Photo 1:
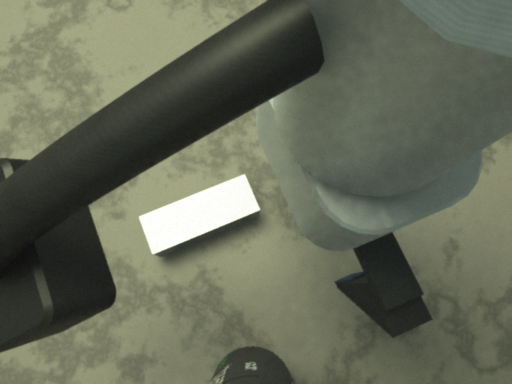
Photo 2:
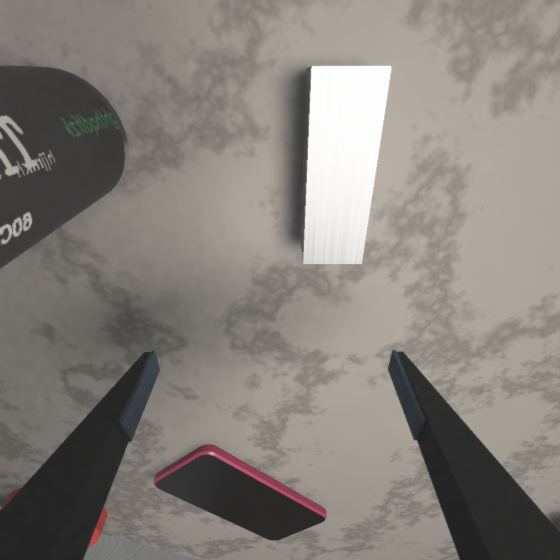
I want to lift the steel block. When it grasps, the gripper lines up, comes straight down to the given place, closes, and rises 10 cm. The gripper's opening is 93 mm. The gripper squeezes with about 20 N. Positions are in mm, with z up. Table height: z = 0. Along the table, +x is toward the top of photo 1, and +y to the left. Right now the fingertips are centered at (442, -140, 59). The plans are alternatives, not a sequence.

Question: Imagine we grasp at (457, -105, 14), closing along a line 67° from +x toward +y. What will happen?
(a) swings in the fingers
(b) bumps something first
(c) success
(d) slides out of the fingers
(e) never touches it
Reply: d

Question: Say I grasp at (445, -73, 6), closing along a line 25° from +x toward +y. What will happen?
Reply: It's held firmly, and lifts cleanly.

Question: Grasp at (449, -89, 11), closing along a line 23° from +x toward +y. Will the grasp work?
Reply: Yes.

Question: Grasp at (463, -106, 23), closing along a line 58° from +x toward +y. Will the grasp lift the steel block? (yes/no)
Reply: no

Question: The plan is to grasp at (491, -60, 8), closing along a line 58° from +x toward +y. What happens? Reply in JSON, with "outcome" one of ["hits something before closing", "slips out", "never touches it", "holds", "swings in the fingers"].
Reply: {"outcome": "hits something before closing"}

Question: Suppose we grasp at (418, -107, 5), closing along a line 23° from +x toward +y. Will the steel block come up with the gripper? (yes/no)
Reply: no

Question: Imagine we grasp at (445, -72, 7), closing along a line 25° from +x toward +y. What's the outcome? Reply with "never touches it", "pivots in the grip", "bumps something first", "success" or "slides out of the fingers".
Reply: success

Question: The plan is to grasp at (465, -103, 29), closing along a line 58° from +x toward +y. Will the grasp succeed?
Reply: No

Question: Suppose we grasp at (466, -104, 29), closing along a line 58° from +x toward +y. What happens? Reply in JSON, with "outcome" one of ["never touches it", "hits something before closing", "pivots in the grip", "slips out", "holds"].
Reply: {"outcome": "never touches it"}

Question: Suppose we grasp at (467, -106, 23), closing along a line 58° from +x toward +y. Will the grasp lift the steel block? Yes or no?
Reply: No
